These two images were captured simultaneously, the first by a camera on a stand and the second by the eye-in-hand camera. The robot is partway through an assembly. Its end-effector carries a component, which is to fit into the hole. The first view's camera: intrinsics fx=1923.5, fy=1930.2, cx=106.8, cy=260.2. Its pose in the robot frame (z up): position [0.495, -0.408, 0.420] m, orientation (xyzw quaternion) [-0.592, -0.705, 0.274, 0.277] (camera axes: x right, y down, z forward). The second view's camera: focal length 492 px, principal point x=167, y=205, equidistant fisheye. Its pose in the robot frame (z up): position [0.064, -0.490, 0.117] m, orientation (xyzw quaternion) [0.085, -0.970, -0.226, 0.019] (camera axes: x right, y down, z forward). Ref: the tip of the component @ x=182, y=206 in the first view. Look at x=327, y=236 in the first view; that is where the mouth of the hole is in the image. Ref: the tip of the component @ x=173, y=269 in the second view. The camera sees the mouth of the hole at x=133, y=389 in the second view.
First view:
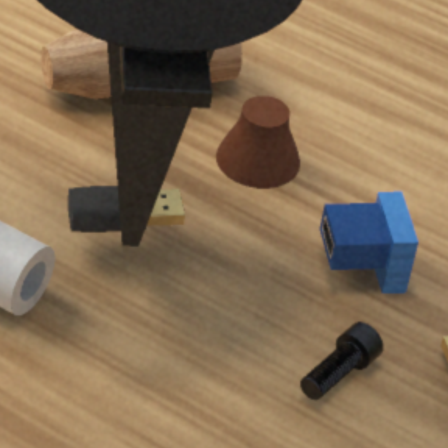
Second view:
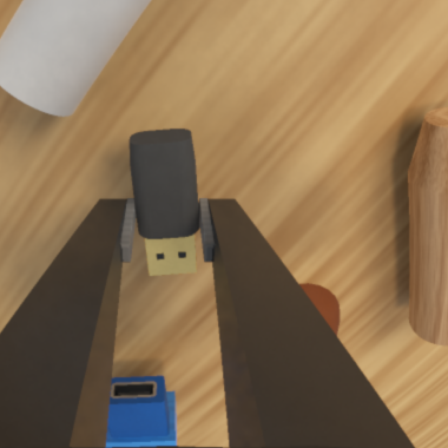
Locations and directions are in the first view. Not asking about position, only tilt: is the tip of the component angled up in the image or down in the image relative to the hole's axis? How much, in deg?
0.0°
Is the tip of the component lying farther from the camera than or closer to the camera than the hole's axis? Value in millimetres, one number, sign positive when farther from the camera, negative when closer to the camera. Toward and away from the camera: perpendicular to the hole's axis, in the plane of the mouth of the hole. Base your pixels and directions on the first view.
11.1
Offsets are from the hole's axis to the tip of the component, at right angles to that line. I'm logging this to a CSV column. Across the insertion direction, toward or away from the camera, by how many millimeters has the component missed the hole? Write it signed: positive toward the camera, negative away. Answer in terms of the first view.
-11.1
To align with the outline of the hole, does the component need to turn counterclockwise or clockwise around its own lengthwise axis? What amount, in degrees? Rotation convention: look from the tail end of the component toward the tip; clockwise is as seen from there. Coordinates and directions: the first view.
0.0°
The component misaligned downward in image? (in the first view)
No
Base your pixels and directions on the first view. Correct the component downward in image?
Yes
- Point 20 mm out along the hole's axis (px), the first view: x=264, y=238
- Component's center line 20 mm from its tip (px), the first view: x=118, y=208
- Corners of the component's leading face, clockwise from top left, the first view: x=180, y=188, x=185, y=214, x=184, y=225, x=178, y=199
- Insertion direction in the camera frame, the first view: [0.99, -0.03, 0.13]
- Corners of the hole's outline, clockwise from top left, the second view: x=114, y=385, x=153, y=383, x=153, y=394, x=113, y=396
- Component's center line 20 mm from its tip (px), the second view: x=166, y=198
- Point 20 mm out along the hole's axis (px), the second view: x=124, y=342
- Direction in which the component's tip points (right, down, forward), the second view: [0.08, 0.89, 0.44]
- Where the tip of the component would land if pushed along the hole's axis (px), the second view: x=184, y=387
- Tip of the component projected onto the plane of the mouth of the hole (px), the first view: x=318, y=202
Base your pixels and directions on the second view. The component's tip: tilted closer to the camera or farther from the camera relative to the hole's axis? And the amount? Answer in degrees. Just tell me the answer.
0.0°
